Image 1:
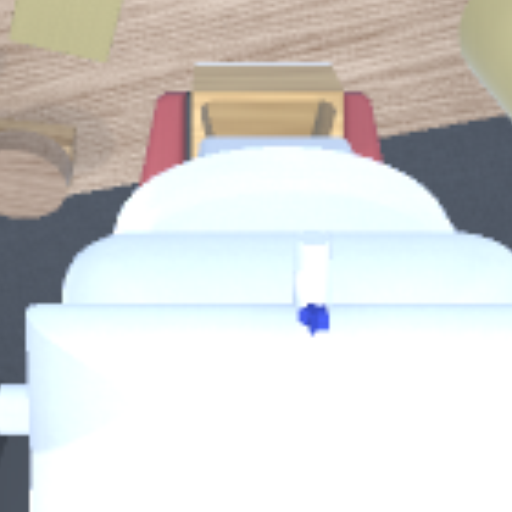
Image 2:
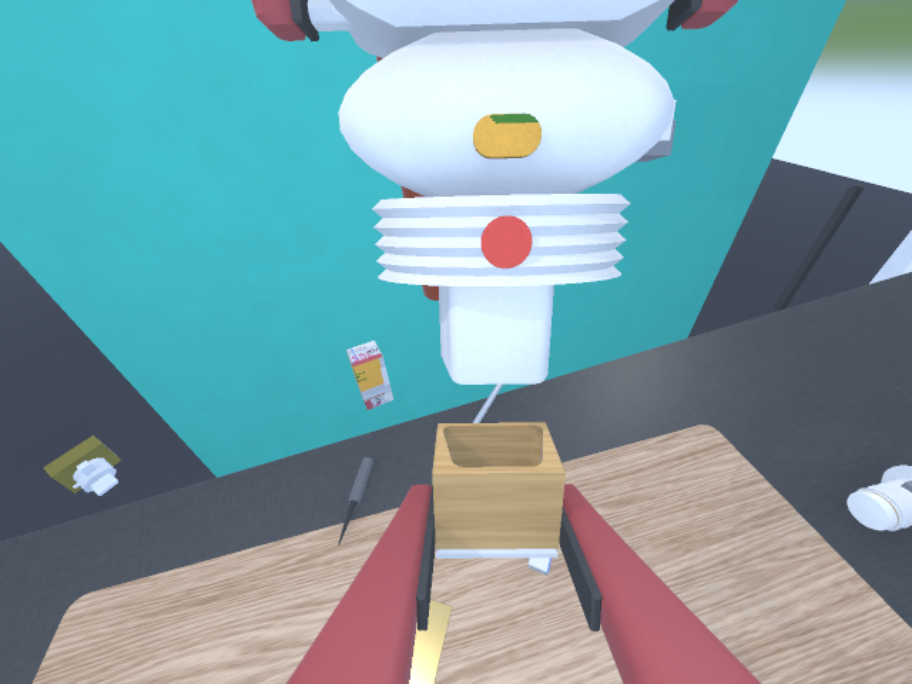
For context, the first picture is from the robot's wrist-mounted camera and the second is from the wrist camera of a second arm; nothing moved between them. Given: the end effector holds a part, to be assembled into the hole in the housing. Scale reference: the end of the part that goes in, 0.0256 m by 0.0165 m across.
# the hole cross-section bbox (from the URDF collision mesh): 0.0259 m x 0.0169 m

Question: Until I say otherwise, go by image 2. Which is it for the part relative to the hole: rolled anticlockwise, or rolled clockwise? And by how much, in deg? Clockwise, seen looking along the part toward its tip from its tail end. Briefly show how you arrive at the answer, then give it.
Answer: Across its tip, its midline runs from [443, 369] to [548, 368]
Matched to the hole, that would run from [443, 369] to [548, 368]
So it's rolled about 0°
So: 0°
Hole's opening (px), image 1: [267, 143]
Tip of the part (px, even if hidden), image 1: [273, 181]
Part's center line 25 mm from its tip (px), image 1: [283, 243]
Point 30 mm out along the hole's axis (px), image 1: [277, 203]
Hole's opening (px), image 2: [494, 444]
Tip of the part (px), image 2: [496, 368]
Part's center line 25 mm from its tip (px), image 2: [498, 256]
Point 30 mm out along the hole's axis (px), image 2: [496, 327]
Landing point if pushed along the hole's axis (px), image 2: [494, 444]
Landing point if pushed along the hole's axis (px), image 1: [267, 143]
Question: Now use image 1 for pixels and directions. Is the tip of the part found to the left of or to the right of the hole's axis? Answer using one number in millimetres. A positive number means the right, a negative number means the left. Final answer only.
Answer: 0.0
